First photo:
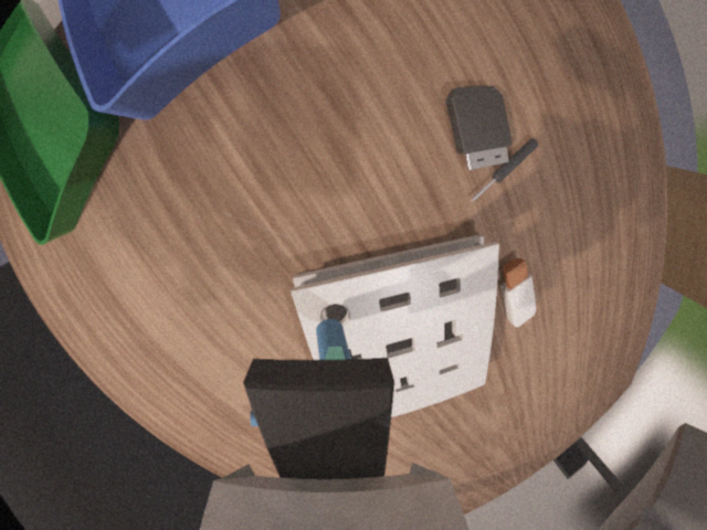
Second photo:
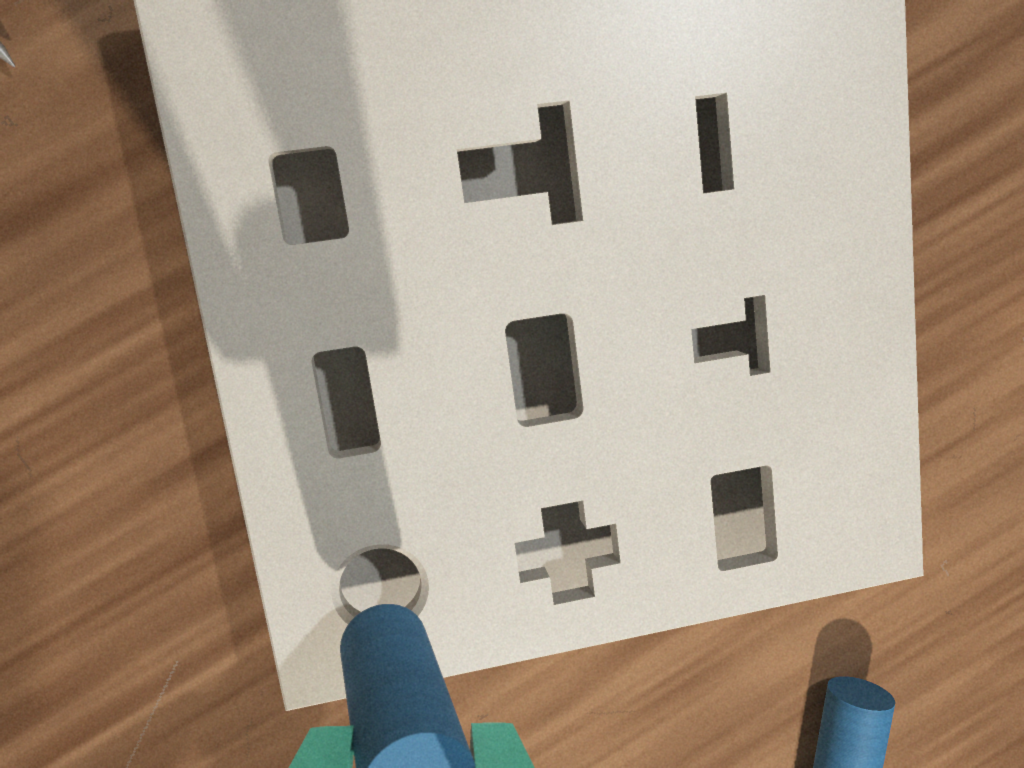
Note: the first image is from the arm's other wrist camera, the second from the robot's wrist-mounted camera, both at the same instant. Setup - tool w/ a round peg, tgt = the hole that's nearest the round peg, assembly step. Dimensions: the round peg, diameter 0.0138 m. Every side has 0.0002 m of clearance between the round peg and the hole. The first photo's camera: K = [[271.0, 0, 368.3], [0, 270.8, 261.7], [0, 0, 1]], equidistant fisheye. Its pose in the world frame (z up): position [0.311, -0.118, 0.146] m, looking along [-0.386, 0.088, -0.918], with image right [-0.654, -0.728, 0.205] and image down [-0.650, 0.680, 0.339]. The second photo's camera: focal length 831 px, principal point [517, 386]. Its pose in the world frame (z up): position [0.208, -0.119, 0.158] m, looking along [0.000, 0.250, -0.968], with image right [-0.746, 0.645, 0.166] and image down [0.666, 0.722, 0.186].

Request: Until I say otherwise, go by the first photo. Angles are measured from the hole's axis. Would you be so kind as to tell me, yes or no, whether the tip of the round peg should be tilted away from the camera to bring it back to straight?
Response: Yes
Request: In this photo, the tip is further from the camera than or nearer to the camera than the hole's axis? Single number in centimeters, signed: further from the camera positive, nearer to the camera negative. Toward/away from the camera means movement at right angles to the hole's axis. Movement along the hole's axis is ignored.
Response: 0.01
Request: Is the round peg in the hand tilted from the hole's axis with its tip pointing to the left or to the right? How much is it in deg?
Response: 1.0° left
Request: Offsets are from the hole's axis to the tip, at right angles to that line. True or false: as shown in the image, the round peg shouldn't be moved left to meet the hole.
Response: True
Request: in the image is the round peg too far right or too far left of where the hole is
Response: too far left
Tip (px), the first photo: [329, 329]
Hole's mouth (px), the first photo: [335, 316]
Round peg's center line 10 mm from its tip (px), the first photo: [332, 343]
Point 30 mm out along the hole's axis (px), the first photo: [342, 351]
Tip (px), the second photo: [384, 644]
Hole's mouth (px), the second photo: [380, 589]
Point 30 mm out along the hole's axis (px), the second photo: [382, 682]
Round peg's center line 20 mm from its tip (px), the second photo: [400, 711]
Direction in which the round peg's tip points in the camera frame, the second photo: [-0.27, -0.16, 0.95]
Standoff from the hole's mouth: 1.16 cm
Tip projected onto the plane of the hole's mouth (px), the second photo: [383, 612]
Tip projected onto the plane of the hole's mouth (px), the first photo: [327, 317]
